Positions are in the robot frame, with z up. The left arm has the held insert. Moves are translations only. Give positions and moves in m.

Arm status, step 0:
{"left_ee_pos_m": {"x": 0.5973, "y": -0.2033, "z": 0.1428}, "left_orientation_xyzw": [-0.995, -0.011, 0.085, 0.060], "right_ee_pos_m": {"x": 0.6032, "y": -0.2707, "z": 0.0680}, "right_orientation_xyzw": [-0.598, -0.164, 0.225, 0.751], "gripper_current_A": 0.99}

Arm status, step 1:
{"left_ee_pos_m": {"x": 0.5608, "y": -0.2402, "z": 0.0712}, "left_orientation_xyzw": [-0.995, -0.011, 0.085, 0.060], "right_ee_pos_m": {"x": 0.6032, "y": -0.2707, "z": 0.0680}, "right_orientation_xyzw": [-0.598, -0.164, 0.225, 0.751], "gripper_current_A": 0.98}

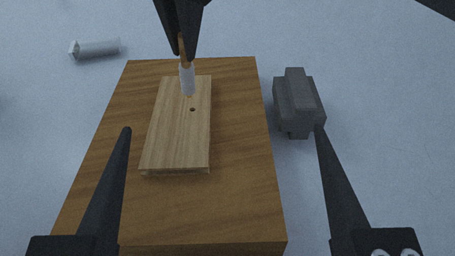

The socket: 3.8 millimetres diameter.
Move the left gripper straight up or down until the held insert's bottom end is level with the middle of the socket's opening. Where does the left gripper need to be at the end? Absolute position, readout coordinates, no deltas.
{"x": 0.5608, "y": -0.2402, "z": 0.0589}

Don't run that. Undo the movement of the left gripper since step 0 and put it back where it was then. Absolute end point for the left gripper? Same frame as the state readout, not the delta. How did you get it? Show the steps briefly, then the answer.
Now at {"x": 0.5608, "y": -0.2402, "z": 0.0712}
Move by {"x": 0.0365, "y": 0.0369, "z": 0.0716}
x: 0.5608 + 0.0365 = 0.5973
y: -0.2402 + 0.0369 = -0.2033
z: 0.0712 + 0.0716 = 0.1428
Answer: {"x": 0.5973, "y": -0.2033, "z": 0.1428}

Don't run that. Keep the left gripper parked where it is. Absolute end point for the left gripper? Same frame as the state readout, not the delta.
{"x": 0.5608, "y": -0.2402, "z": 0.0712}

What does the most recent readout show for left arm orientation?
[-0.995, -0.011, 0.085, 0.060]
